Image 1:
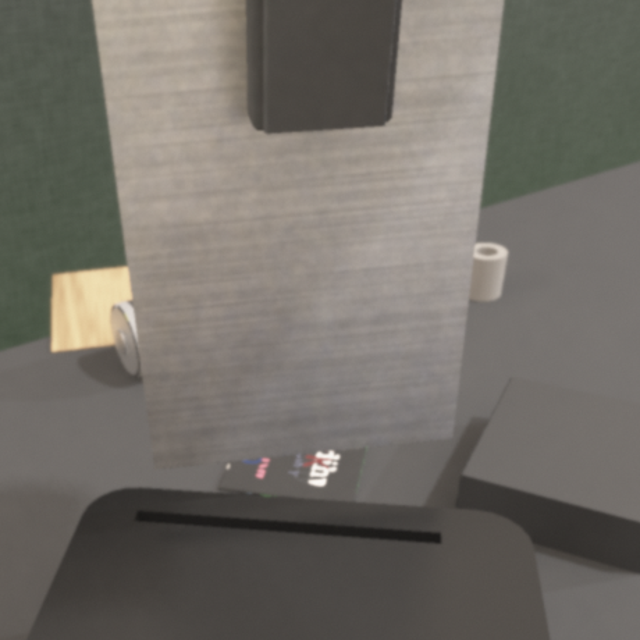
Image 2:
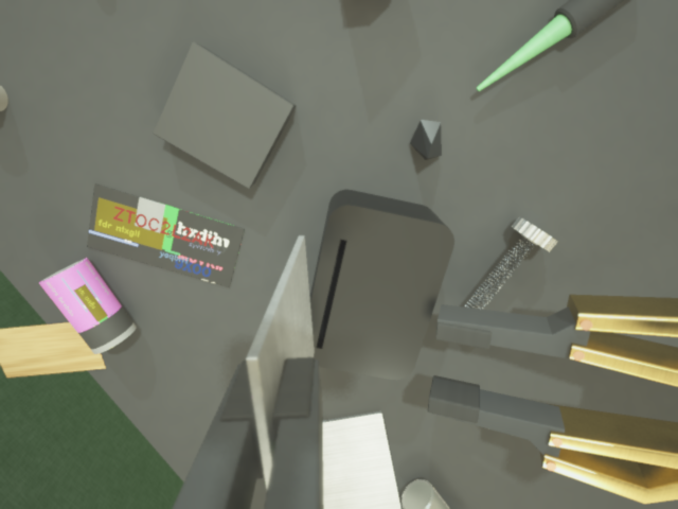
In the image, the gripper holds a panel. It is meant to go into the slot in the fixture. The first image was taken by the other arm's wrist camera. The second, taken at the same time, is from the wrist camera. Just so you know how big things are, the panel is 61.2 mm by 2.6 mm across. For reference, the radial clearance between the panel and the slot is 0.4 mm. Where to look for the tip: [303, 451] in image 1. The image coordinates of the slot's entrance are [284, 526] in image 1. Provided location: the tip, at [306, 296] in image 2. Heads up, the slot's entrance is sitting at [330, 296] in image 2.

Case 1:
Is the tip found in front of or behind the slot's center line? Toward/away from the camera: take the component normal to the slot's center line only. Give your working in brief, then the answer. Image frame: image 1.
Image 1: tip at [303, 451], slot at [284, 526]
Image 2: tip at [306, 296], slot at [330, 296]
Let g be the gap along the axis, d the offset away from image 1's camera, and s the offset to the right in image 1
s ≈ 3.8 mm
In image 1 it looks 15.5 mm out along the axis: 0.75 g + 0.66 d - 0.01 s = 15.5
In image 2 it looks -11.4 mm across the axis (right is positive): -1.0 d + 0.08 s = -11.4
Solving: g = 10.4 mm, d = 11.7 mm
=> behind
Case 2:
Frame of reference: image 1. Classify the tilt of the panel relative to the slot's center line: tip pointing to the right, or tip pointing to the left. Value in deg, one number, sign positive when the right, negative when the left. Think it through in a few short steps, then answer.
Tip at [303, 451]
50 mm back along its center line: [301, 207]
If it were straight, that would be at [307, 212]
The difference has a component of 5.4 px to the left
At about 5.94 px/mm, that's 5.4 / 5.94 = 0.9 mm
Its rear end leans asin(0.9 / 50) = 1° that way, so its tip points to the right
=> 1
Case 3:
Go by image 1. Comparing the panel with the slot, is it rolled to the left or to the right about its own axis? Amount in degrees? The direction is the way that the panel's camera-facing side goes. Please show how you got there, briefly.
Across its tip, its midline runs from [154, 466] to [450, 435]
Matched to the slot, that would run from [158, 445] to [457, 457]
So it's rolled about 15° to the right
=> 15° right
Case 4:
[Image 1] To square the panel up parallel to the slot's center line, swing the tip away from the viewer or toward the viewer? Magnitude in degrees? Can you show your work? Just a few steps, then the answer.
If it were straight, the panel would be seen about 53° from end-on
It's seen about 56° from end-on
Its rear end leans 56 - 53 = 3° away from the viewer, so its tip points toward the viewer
=> 3° away
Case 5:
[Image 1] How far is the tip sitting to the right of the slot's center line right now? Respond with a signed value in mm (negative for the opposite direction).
3.8
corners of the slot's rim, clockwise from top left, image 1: [137, 510], [441, 532], [441, 544], [133, 521]
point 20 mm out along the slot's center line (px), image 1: [284, 446]
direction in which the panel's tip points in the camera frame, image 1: [0.07, 0.81, 0.59]
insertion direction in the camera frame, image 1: [0.05, 0.78, 0.62]
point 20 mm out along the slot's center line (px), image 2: [330, 316]
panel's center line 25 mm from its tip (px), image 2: [300, 324]
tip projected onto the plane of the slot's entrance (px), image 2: [308, 287]
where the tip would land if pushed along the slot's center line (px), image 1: [302, 490]
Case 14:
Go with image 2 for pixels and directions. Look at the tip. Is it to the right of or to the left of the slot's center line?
left
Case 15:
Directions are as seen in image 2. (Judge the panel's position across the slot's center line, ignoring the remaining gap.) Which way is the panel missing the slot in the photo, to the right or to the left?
It's missing it to the left.
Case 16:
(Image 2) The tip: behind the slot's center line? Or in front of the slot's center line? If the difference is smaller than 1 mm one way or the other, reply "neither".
in front
